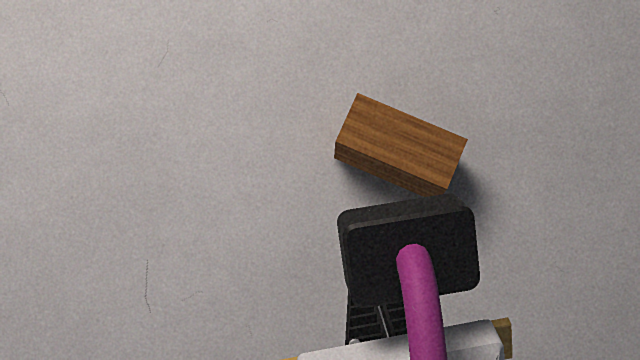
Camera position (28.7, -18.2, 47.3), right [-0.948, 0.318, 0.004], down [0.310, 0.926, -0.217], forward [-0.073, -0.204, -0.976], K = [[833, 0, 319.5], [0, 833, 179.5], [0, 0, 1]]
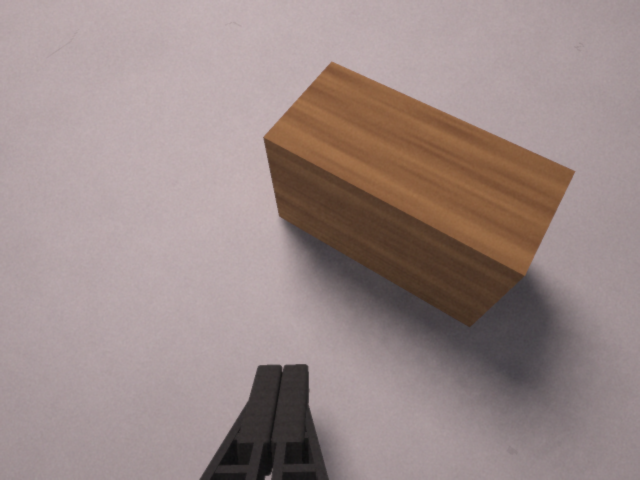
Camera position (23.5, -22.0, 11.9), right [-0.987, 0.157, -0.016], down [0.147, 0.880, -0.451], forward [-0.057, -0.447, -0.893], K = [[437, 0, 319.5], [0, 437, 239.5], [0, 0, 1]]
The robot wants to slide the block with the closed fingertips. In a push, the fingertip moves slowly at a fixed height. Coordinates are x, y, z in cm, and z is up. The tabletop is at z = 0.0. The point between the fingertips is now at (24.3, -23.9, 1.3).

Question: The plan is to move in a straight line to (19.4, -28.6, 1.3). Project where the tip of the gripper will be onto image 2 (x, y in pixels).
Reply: (432, 184)

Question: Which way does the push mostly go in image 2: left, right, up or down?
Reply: up

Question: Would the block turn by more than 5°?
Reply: Yes.
